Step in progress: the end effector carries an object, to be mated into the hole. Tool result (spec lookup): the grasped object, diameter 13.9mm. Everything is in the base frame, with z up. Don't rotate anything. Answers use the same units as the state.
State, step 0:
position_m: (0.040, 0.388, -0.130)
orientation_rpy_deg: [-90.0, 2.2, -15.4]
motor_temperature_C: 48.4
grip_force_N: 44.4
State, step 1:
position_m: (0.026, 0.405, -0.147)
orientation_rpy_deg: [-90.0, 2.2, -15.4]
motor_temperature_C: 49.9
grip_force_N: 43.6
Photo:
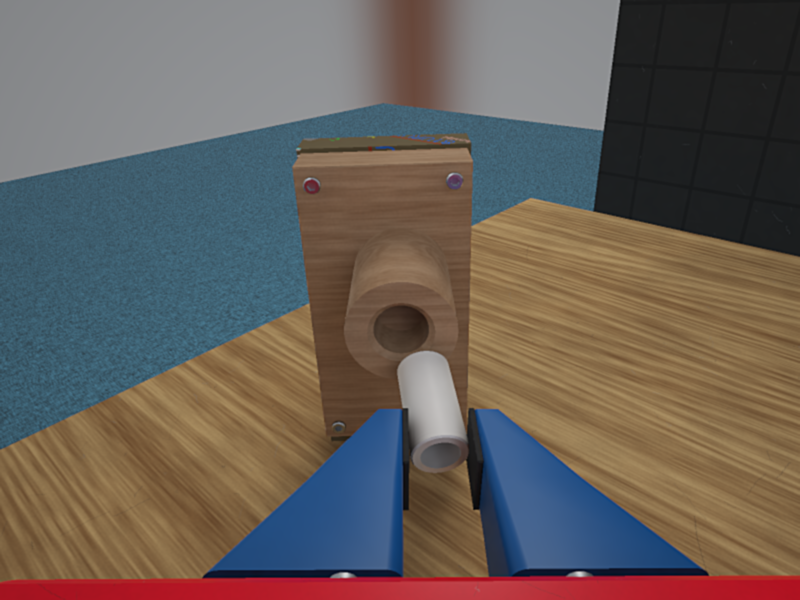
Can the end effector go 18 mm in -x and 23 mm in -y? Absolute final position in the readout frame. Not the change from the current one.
(0.008, 0.382, -0.147)
